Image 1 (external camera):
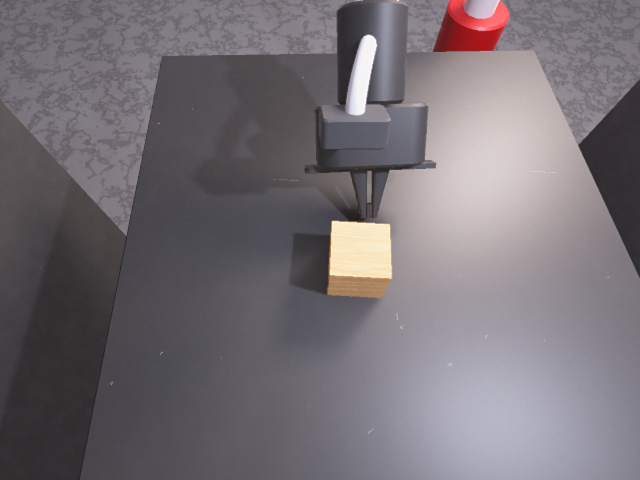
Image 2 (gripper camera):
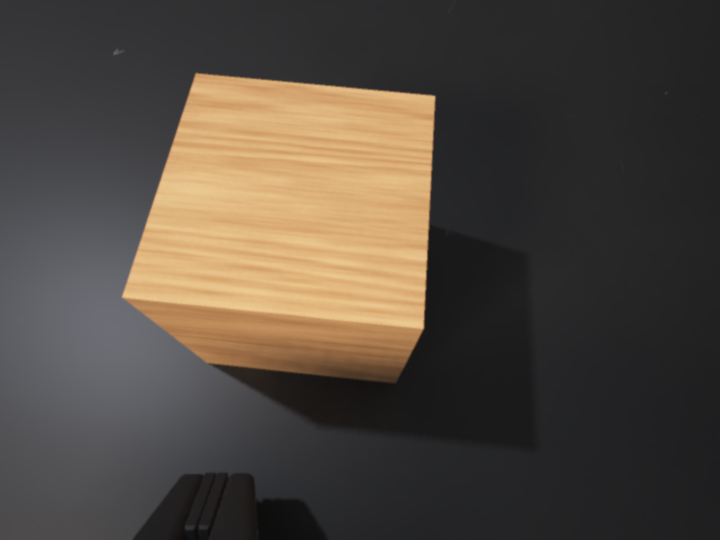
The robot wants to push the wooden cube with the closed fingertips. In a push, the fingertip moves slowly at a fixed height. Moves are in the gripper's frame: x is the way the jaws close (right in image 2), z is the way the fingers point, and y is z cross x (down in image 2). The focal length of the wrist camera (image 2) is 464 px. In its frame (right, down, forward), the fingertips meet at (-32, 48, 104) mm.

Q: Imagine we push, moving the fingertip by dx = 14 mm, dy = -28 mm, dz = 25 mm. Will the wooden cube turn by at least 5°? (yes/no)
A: no

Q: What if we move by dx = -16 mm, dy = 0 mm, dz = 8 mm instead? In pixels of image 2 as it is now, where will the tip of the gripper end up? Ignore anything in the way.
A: (161, 459)

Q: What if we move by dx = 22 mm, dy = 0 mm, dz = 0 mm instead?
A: (314, 481)
